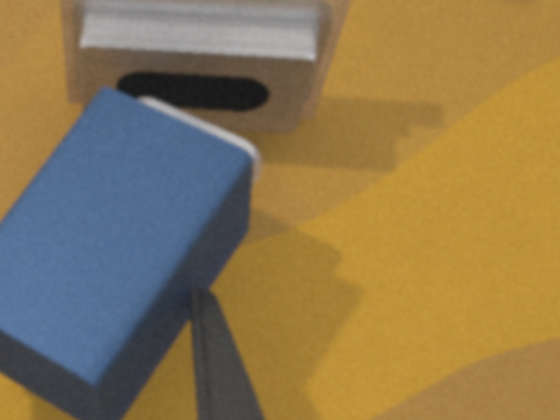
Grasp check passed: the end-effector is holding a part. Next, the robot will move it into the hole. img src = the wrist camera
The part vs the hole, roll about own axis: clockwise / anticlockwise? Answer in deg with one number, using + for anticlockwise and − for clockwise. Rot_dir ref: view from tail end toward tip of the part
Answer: +6
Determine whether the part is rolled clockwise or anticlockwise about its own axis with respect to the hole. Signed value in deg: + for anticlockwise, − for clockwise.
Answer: +6
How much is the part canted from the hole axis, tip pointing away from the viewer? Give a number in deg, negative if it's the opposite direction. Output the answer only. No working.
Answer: -1
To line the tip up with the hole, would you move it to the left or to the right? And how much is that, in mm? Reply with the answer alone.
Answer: left, 1.5 mm
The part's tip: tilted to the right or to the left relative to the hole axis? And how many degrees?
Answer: right, 27°
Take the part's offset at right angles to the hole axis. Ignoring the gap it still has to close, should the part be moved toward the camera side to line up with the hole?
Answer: No
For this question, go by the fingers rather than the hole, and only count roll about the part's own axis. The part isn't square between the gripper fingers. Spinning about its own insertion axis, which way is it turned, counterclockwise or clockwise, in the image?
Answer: counterclockwise
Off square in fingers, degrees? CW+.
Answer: -6°
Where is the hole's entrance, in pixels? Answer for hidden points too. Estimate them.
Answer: [191, 91]
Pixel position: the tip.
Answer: [197, 133]
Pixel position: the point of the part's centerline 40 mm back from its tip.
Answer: [52, 336]
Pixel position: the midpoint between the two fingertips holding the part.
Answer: [75, 295]
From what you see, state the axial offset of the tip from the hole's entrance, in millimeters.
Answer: 11.4 mm
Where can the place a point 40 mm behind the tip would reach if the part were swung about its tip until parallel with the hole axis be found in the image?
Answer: [175, 375]
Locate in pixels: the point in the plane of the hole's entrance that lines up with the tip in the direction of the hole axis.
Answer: [202, 72]
